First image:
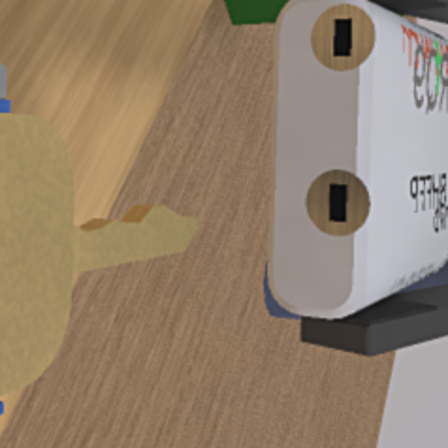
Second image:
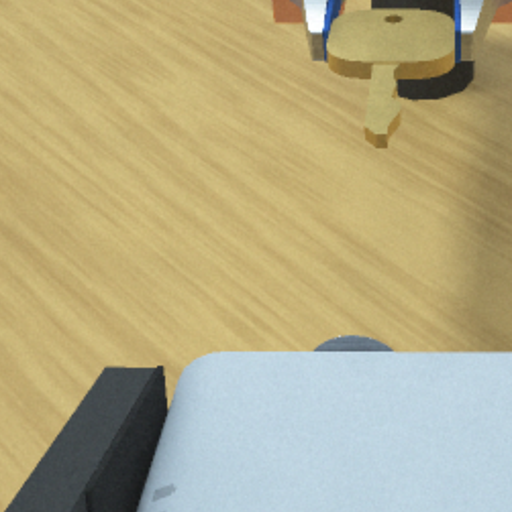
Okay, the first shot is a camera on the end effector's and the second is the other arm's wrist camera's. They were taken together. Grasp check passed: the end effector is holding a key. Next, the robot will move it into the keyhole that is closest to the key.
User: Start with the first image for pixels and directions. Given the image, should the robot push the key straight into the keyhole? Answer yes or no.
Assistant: Yes. It's lined up and straight, so slide it straight in.
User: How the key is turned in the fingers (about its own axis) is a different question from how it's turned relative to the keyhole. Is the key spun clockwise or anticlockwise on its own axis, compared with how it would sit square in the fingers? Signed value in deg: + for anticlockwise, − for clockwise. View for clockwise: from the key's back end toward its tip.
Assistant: 0
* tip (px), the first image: (186, 223)
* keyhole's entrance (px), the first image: (337, 202)
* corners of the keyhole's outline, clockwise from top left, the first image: (329, 183), (347, 184), (346, 222), (328, 221)
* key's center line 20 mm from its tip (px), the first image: (99, 236)
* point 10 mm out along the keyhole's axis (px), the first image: (318, 205)
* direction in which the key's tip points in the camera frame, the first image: [0.49, 0.00, 0.87]
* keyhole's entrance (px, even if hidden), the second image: (354, 373)
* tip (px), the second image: (381, 141)
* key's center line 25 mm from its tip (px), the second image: (388, 75)
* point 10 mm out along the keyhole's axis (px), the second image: (360, 320)
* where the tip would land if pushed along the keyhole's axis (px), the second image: (356, 374)
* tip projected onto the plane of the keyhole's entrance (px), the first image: (336, 201)
